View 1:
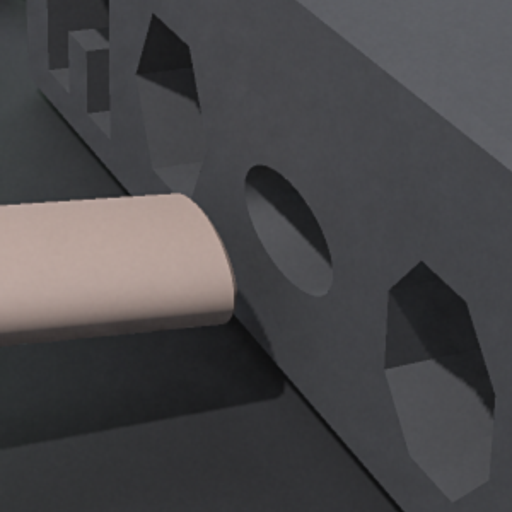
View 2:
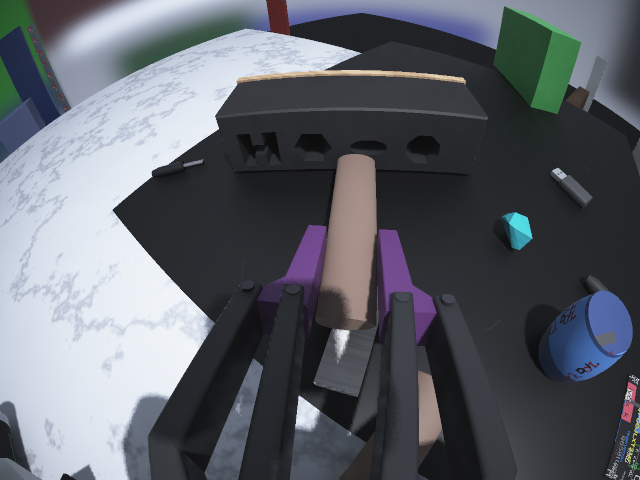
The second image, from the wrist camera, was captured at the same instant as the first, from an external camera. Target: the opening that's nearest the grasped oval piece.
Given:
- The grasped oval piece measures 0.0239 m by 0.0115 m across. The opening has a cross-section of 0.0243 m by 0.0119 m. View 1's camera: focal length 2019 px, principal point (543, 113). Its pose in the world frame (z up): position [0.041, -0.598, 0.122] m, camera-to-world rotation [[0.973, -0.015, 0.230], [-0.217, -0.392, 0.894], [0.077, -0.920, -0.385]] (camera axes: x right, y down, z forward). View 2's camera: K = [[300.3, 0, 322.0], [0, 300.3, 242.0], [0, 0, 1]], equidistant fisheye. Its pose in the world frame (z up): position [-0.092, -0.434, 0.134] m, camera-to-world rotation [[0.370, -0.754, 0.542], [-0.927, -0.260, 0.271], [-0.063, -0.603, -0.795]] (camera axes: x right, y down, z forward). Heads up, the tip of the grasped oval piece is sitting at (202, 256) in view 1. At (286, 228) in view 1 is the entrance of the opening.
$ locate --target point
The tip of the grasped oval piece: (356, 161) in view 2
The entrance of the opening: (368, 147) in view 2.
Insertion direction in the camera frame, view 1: [0.86, -0.13, 0.49]
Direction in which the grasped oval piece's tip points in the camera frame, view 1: [0.87, -0.05, 0.49]
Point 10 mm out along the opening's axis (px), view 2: (369, 156)
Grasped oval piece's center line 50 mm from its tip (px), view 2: (353, 213)
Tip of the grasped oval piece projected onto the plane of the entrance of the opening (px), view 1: (257, 247)
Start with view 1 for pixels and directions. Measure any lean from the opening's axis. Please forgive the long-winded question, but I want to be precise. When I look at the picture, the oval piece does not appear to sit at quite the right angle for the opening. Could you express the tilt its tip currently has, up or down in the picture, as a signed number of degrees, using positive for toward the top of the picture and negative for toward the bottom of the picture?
-5.1°
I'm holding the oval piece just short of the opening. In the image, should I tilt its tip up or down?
Up
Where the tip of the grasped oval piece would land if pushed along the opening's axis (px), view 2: (356, 154)
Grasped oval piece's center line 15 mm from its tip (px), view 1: (73, 267)
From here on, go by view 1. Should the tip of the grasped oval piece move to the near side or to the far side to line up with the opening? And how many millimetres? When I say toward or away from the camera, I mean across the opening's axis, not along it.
Near side, 9.7 mm
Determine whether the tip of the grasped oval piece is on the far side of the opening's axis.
Yes
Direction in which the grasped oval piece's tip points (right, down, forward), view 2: [0.11, -0.75, 0.66]
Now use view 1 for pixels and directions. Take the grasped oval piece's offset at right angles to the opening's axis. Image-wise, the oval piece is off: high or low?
Low
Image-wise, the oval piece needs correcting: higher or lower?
Higher
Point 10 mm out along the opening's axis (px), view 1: (202, 243)
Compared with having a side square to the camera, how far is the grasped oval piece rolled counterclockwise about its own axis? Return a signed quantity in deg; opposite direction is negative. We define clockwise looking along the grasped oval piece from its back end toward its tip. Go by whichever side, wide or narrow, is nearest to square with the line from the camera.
-28.3
